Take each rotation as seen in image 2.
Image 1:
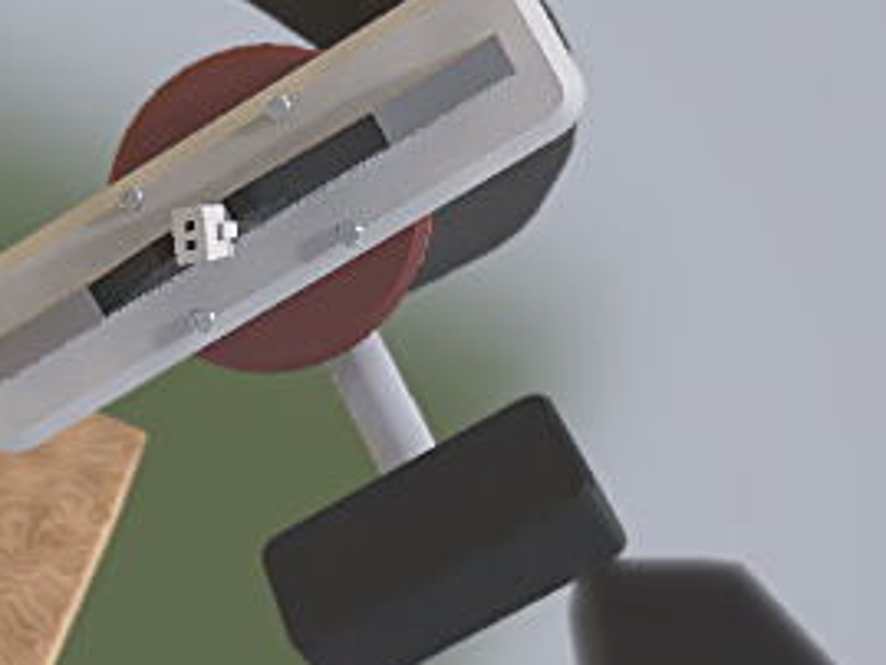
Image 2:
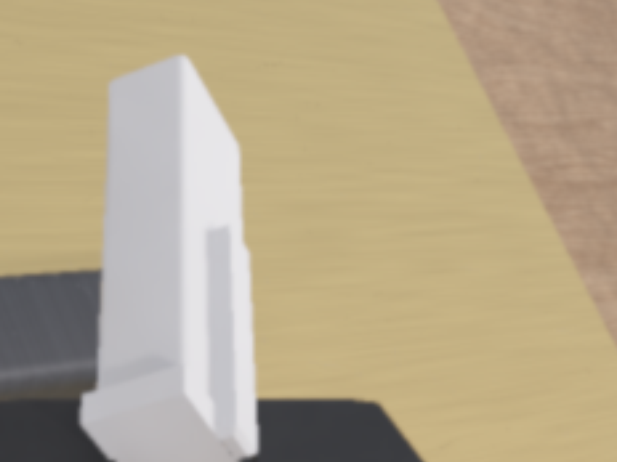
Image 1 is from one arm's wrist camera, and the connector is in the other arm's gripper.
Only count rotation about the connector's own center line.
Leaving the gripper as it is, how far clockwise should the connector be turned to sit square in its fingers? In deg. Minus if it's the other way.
25
